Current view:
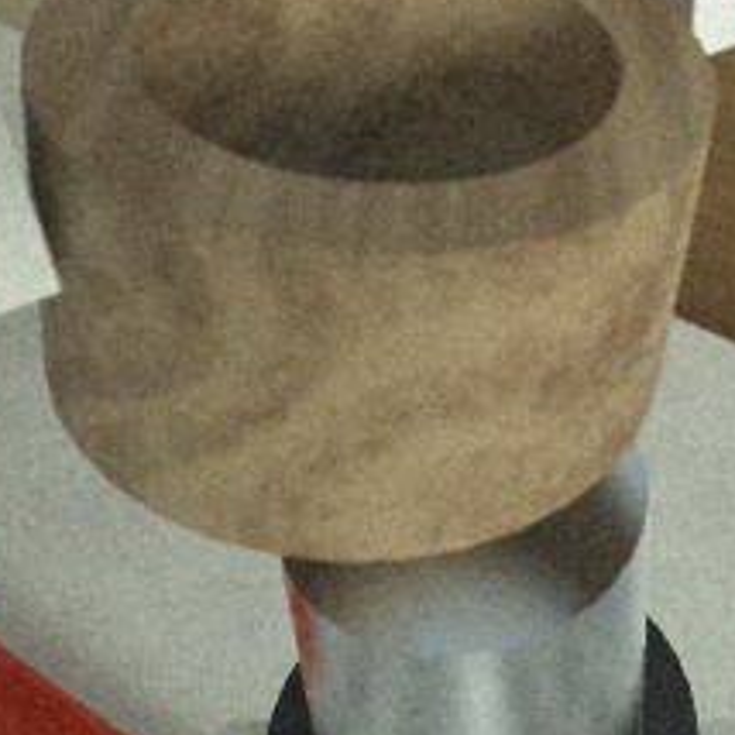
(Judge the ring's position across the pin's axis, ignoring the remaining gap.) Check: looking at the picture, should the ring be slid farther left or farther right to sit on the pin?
Farther right
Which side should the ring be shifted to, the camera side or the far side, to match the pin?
The camera side, 2.1 mm.
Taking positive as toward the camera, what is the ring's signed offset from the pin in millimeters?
-2.1 mm
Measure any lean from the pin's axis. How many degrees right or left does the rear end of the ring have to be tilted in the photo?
8° left.
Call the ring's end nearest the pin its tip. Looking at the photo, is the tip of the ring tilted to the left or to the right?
To the left.
